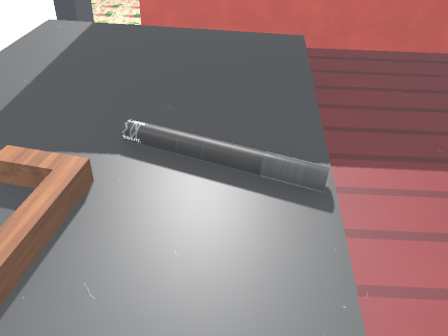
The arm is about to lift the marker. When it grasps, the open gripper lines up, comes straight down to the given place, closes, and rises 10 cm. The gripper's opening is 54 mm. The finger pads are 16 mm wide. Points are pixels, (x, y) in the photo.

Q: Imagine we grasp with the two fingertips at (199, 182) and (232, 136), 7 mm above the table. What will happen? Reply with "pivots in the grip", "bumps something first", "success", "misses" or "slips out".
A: success
